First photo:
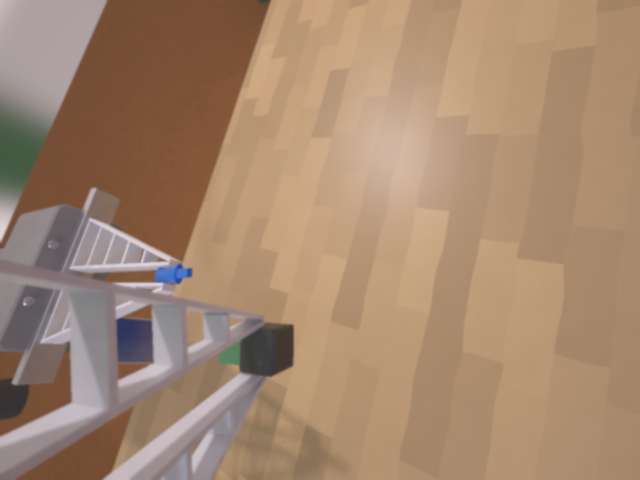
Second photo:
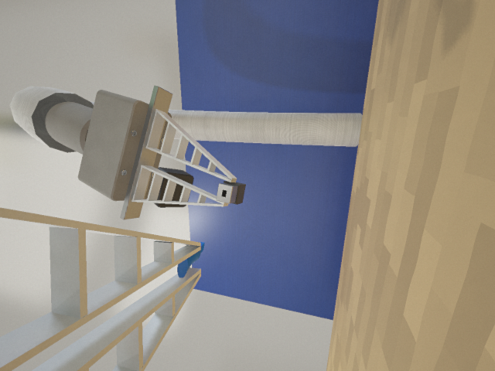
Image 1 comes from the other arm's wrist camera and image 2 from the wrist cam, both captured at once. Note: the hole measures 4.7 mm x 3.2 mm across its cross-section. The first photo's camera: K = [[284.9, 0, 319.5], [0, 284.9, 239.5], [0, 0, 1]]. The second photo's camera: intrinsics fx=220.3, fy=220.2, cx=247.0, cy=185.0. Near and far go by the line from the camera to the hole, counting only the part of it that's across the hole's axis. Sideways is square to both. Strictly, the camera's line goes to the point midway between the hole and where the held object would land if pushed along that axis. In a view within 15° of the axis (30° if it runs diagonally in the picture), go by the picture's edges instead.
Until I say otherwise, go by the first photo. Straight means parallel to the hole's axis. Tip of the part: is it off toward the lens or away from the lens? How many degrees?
Toward the lens, 12°
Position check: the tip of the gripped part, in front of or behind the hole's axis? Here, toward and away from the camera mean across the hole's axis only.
behind
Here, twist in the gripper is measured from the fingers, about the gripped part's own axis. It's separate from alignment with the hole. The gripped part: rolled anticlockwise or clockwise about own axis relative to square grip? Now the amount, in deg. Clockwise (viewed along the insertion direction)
Hard to tell from this view: probably between 24 degrees clockwise and 6 degrees anticlockwise. I'd look again from closer, or from another side.
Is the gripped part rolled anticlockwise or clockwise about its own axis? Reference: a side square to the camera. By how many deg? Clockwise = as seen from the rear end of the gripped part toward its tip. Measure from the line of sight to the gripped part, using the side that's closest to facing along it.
Unclear from this view: probably between 8 degrees clockwise and 23 degrees anticlockwise. A closer look or another angle would help.
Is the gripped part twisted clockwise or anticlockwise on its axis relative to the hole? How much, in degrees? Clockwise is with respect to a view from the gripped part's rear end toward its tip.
Unclear from this view: probably between 12 degrees clockwise and 18 degrees anticlockwise. I'd look again from closer, or from another side.
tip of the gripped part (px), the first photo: (189, 272)
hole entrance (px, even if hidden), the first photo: (228, 342)
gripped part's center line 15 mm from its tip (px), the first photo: (173, 274)
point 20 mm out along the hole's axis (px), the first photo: (190, 338)
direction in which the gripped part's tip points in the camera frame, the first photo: [0.79, -0.13, -0.60]
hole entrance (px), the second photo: (224, 193)
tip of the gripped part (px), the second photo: (202, 245)
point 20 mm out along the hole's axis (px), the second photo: (210, 195)
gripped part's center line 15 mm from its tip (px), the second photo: (193, 254)
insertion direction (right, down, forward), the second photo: [0.28, -0.02, 0.96]
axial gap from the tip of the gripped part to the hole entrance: 27.4 mm
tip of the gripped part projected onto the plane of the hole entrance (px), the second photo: (221, 234)
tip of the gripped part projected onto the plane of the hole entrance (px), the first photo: (237, 271)
